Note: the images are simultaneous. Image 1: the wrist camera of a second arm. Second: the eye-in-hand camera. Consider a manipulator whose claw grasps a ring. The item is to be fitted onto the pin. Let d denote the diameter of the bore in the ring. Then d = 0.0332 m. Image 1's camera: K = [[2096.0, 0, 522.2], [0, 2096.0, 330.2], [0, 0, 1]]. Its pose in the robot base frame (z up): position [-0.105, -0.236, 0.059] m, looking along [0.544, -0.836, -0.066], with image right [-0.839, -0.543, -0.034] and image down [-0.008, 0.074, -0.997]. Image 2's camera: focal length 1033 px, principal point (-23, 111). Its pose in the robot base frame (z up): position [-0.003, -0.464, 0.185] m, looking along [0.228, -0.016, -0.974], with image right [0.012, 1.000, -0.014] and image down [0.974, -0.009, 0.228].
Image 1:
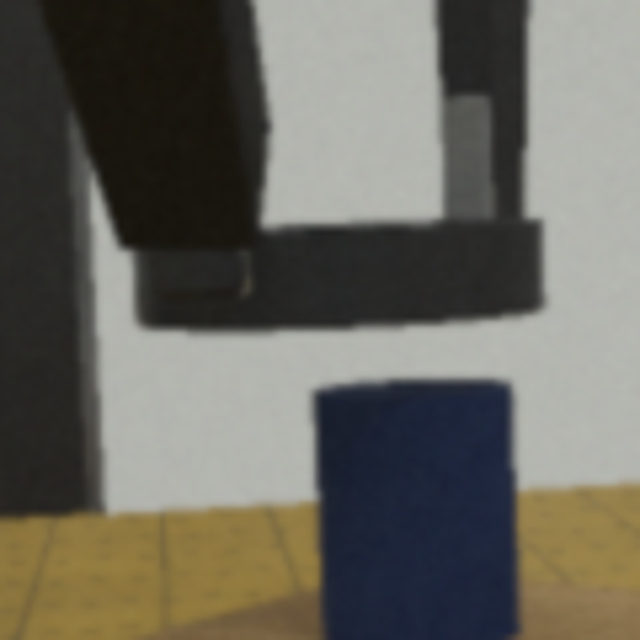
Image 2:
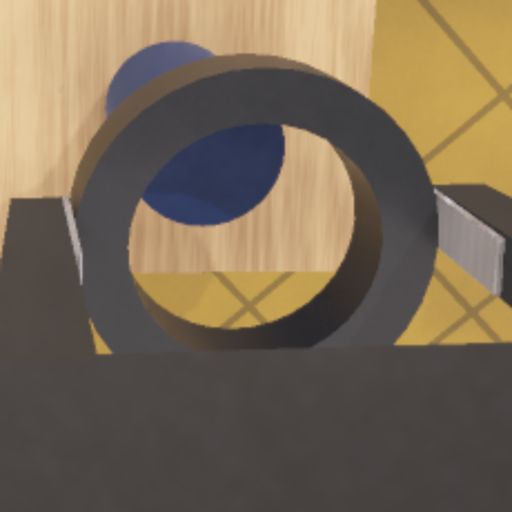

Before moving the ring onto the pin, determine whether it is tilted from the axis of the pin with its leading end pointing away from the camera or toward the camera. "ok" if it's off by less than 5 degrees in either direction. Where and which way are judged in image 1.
ok
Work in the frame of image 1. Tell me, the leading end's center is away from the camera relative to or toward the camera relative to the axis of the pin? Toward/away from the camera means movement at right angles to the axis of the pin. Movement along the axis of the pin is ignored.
Away
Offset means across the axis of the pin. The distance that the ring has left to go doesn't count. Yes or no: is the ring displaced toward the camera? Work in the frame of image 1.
No
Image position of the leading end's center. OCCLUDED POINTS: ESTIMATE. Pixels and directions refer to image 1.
(342, 316)
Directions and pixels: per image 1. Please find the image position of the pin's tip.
(412, 387)
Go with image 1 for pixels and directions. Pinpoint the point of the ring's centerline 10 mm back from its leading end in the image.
(338, 231)
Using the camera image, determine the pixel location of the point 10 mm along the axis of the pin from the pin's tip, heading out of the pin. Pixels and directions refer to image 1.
(409, 301)
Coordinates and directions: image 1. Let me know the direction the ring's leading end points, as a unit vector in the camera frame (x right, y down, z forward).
[0.04, 1.00, 0.07]
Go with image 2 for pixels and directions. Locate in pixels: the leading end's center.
(236, 219)
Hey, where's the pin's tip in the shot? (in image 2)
(205, 151)
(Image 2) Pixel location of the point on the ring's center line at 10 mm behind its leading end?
(254, 244)
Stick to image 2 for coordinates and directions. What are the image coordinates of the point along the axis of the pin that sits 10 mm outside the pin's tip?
(220, 170)
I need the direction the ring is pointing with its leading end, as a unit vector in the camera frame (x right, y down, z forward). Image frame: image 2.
[0.01, -0.23, 0.97]
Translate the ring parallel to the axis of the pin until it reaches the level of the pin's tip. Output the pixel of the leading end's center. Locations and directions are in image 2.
(223, 201)
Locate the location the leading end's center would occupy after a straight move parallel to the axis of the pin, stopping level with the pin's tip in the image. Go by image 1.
(344, 388)
